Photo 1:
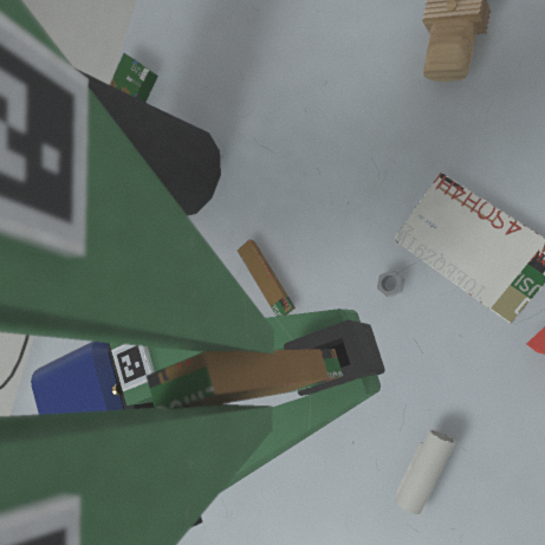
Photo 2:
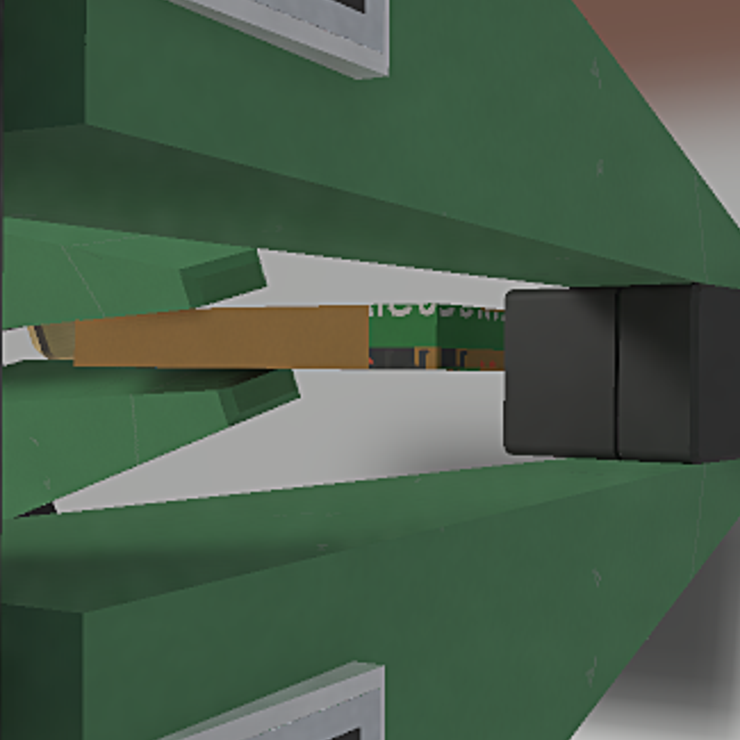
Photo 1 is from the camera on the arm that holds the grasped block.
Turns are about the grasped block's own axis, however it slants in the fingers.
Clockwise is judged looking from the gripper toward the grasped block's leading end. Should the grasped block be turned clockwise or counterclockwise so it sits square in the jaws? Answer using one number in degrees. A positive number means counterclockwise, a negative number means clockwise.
-19
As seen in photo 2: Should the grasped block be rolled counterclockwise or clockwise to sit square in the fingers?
counterclockwise
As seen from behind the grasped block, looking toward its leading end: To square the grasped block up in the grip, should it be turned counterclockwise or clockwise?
clockwise
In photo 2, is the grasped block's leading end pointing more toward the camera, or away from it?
toward
